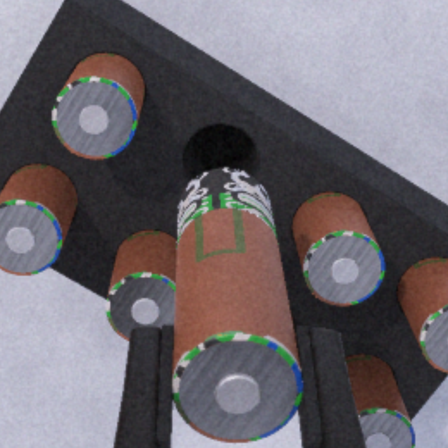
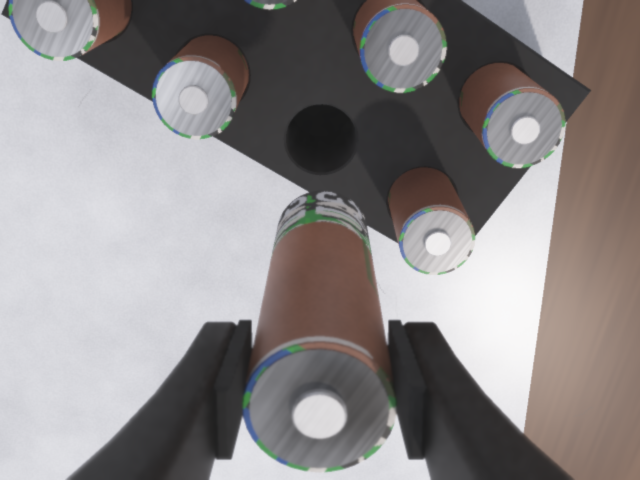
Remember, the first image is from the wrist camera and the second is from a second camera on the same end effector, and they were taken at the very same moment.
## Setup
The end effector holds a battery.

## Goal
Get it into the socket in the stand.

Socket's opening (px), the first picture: (220, 161)
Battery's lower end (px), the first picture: (224, 210)
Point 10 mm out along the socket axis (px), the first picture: (220, 172)
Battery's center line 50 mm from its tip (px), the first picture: (233, 326)
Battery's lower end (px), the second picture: (322, 233)
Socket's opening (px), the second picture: (321, 139)
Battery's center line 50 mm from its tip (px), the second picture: (320, 338)
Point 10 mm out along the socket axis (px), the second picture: (321, 150)
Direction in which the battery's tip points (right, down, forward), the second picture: [0.01, -0.35, 0.94]
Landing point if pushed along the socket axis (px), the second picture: (321, 156)
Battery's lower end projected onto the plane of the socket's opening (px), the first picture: (220, 143)
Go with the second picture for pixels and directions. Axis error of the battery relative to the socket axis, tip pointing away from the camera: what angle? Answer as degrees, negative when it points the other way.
5
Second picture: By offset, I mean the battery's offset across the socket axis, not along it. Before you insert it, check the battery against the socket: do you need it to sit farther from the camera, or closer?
Closer
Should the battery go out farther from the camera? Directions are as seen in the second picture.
No
